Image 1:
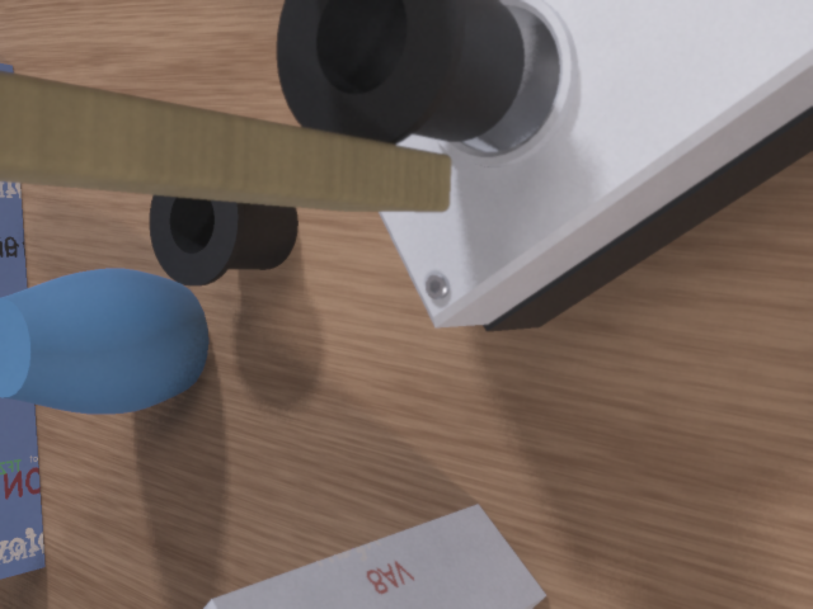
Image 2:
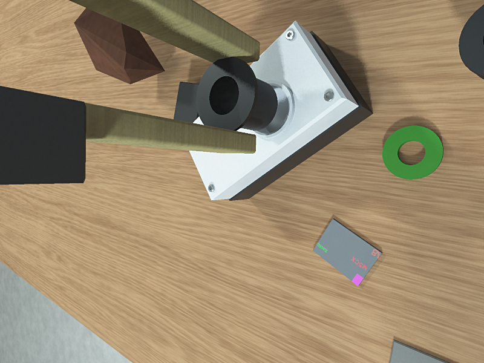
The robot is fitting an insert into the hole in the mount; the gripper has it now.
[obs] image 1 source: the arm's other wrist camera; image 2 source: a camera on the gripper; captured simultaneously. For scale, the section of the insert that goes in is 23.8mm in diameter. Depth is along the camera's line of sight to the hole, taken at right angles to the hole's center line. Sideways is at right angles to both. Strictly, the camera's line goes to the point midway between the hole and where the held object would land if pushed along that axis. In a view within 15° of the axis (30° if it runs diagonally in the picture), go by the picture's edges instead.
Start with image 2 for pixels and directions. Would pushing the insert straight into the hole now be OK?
Yes. It's lined up and straight, so push it straight in.
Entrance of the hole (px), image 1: (491, 78)
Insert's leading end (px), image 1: (459, 67)
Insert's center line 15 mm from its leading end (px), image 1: (403, 49)
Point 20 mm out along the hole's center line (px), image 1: (422, 55)
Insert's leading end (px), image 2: (256, 106)
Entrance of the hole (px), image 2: (266, 109)
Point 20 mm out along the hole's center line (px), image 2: (243, 102)
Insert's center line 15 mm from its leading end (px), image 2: (238, 100)
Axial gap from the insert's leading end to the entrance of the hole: 9.7 mm
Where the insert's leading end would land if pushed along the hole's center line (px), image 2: (266, 109)
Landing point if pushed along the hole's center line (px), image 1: (491, 77)
